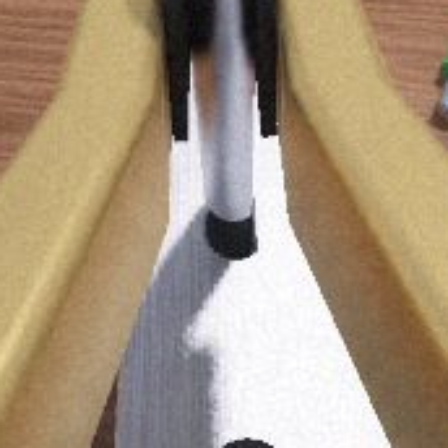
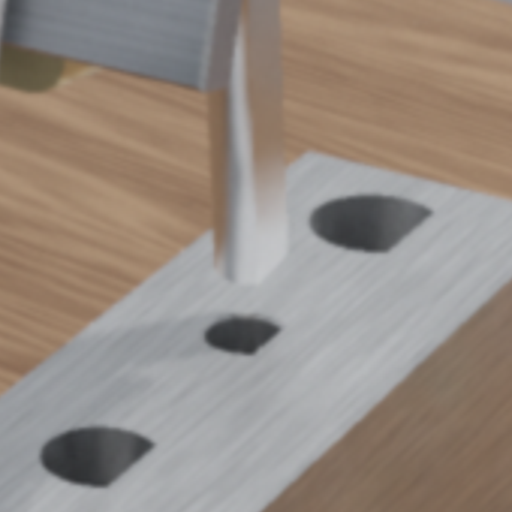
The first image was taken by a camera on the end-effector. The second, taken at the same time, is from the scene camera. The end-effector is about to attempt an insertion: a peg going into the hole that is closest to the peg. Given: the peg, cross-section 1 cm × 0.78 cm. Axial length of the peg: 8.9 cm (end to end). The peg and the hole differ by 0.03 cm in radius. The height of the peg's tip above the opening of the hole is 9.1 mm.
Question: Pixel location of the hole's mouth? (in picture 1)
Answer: [235, 224]
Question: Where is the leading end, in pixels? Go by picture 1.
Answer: [233, 189]
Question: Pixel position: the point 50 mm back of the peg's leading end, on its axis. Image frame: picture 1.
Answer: [229, 48]
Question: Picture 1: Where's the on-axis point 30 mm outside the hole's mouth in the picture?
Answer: [233, 137]
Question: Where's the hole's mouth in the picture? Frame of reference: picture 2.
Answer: [245, 333]
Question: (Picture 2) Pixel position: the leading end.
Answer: [253, 264]
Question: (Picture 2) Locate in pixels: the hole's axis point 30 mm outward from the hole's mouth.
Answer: [250, 122]
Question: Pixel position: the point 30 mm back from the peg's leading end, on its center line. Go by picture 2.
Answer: [245, 60]
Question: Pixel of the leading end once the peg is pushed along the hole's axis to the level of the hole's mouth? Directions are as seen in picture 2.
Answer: [251, 327]
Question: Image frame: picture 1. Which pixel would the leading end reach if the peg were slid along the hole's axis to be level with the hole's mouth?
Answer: [233, 213]
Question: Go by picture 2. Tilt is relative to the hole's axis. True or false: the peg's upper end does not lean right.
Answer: true
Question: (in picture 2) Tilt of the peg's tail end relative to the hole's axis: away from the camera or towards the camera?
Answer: towards
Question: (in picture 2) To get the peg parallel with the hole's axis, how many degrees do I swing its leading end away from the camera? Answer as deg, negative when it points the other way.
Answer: -5.7
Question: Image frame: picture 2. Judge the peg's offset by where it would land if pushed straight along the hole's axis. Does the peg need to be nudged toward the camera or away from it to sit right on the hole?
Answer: Toward it
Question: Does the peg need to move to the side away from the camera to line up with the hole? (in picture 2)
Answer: No
